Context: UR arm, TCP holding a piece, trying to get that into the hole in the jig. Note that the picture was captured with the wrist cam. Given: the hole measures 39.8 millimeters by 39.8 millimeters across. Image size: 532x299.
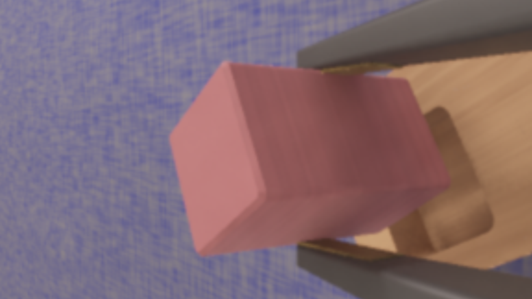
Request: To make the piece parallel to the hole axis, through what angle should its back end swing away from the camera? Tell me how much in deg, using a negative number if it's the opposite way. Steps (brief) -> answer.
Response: Tip at [392, 157]
50 mm back along its center line: [249, 161]
If it were straight, that would be at [255, 173]
The difference has a component of 4.9 px farther from the camera
At about 2.28 px/mm, that's 4.9 / 2.28 = 2.1 mm
Its back end leans asin(2.1 / 50) = 2° that way, so its tip points closer to the camera
So: -2
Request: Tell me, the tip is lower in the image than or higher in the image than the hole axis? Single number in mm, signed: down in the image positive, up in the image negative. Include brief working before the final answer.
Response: Tip at [392, 157], hole at [422, 188]
Gap along the axis ≈ 10.2 mm
Pushed straight in, it lands at [414, 155]
Its miss has a component of 33.7 px up in the image
Scale that way ≈ 3.22 px/mm
Offset = 33.7 / 3.22 = 10.5 mm
So: -10.5
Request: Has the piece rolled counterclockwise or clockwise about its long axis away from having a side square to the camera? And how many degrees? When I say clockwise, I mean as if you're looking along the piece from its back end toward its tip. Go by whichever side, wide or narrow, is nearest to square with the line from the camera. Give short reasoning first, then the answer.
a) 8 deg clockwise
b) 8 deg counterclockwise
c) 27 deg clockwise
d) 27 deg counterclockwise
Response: Across its tip, its midline runs from [373, 110] to [412, 208]
Square to the camera, that would run from [390, 102] to [394, 213]
So it's rolled about 27° counterclockwise
So: d
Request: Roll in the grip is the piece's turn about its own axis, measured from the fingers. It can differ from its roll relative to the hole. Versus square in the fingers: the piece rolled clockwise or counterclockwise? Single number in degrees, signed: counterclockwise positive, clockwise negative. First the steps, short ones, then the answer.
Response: Across its tip, its midline runs from [373, 110] to [412, 208]
Square in the fingers, that would run from [392, 102] to [392, 213]
So it's rolled about 30° counterclockwise
So: 30
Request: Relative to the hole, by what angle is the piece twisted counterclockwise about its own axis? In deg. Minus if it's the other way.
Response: 4
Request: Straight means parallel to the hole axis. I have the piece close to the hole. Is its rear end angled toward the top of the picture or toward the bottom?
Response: Top
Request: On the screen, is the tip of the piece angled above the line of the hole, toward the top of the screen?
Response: No
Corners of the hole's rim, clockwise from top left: [360, 155], [444, 101], [498, 228], [402, 267]
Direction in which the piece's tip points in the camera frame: [0.79, 0.00, 0.61]
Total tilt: 5 deg
